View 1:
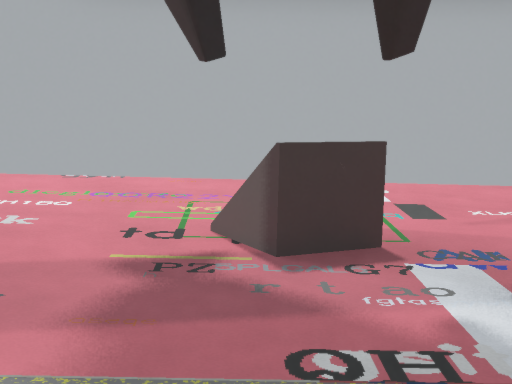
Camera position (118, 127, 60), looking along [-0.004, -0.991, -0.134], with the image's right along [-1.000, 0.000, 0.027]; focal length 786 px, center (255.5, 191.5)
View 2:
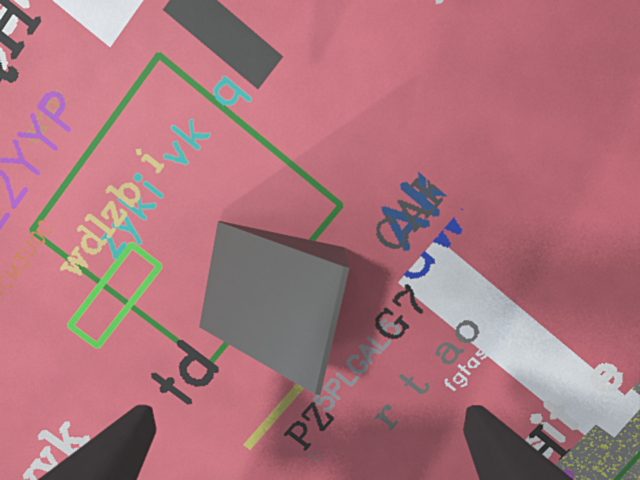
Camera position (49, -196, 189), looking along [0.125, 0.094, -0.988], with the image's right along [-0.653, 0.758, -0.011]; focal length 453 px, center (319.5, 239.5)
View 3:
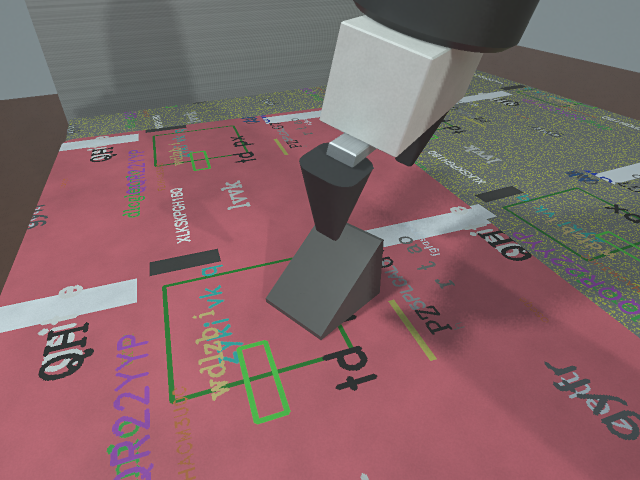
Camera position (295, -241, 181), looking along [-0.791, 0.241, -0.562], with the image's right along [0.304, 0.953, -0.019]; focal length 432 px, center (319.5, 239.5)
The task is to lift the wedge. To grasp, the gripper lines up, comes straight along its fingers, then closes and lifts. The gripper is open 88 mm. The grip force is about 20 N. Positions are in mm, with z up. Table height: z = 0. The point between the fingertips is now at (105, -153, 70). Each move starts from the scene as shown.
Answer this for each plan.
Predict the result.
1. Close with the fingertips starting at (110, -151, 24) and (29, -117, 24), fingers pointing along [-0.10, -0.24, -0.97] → A finger hits the wedge on the way in.
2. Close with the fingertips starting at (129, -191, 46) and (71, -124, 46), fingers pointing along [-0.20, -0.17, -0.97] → The fingers miss it, and close on air.
